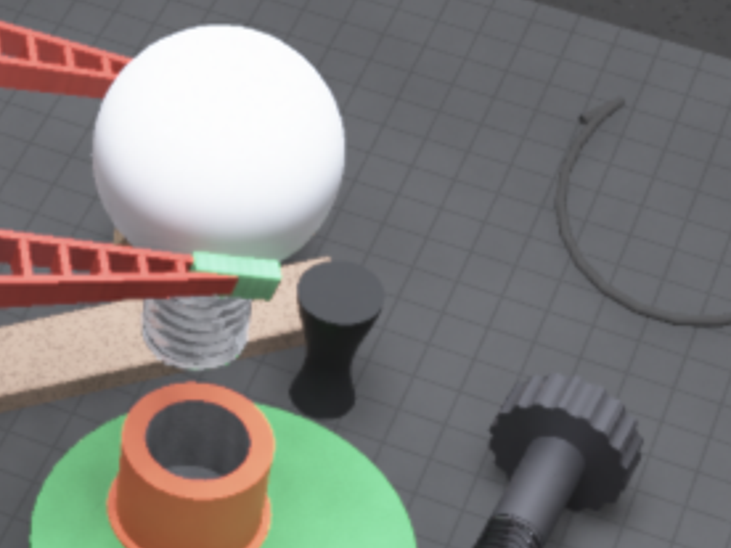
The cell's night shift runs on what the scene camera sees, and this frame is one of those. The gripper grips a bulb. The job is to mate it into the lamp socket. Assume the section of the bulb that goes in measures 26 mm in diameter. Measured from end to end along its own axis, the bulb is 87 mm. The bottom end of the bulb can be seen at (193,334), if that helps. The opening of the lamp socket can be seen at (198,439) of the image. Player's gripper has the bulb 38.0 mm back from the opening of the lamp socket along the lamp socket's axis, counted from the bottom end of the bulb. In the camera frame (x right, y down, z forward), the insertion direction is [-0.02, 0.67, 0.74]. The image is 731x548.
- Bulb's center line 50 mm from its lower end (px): (213,181)
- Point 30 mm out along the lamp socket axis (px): (208,359)
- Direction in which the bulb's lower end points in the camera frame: [-0.03, 0.69, 0.73]
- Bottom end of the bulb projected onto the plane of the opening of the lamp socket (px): (181,437)
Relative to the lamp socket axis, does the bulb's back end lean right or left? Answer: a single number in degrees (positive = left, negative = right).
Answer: 0
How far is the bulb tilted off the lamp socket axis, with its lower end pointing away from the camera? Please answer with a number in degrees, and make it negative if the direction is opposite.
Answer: -1
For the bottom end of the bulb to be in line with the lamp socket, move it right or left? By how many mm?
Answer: Right, 4 mm
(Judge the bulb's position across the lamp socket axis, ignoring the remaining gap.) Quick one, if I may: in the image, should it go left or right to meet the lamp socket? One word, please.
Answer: right
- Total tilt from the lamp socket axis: 1 degree
